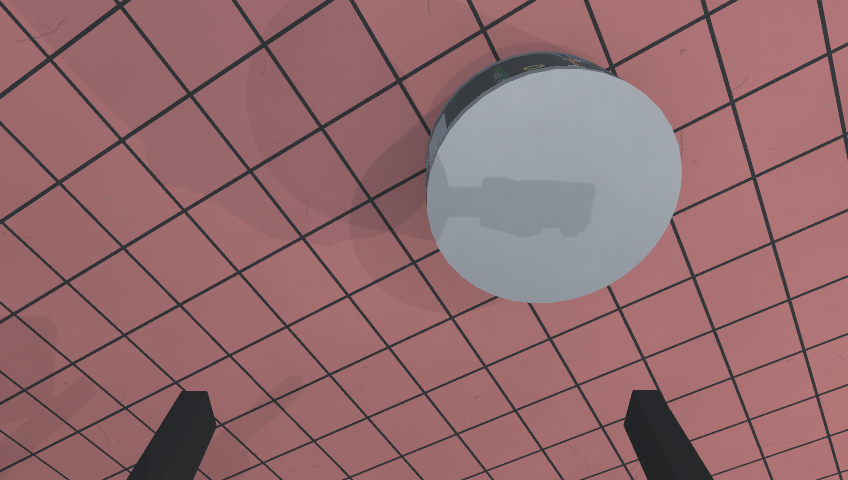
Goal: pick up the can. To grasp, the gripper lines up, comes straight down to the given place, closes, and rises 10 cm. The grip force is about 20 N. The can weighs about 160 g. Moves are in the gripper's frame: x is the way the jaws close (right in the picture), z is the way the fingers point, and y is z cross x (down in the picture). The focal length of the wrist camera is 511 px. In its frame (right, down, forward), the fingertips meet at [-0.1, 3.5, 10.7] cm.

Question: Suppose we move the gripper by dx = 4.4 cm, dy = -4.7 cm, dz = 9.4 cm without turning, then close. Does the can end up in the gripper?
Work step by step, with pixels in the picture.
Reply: Open fingertips: [420, 86] and [684, 86]
Their height above the table: 2.1 cm
Way in: clear.
The fingers overlap it by 1.4 cm from their tips.
They only catch its edge, so the first finger pushes it aside.
Answer: No

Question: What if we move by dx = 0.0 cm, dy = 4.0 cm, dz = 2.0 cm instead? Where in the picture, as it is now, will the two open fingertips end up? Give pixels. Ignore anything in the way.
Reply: [265, 458] and [575, 457]

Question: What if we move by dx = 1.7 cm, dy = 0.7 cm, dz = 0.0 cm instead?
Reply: [298, 432] and [700, 431]
